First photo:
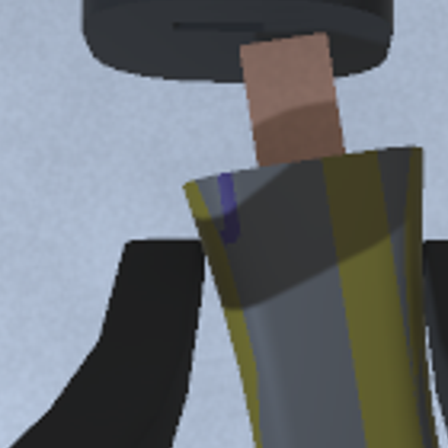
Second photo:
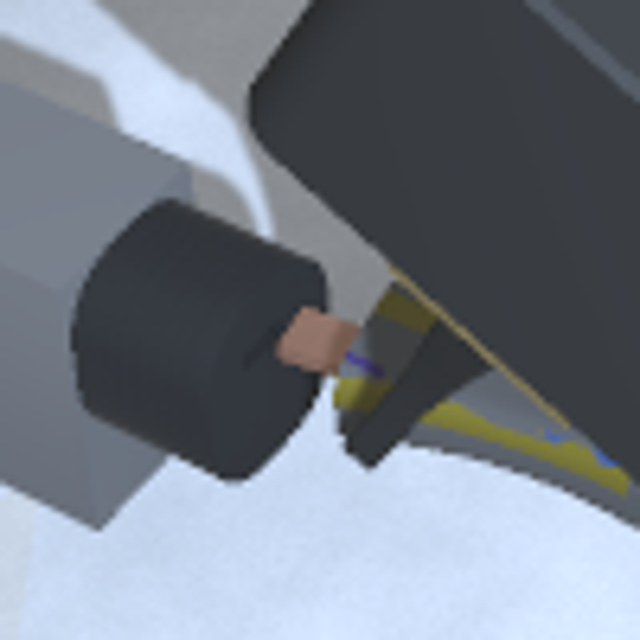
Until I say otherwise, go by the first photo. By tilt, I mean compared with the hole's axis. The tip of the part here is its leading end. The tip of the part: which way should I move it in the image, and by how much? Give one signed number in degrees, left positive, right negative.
-9.2°
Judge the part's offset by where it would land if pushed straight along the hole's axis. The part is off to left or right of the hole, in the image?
Right
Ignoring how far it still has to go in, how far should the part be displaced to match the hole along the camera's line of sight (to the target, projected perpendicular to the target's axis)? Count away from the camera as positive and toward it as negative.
-1.5 mm
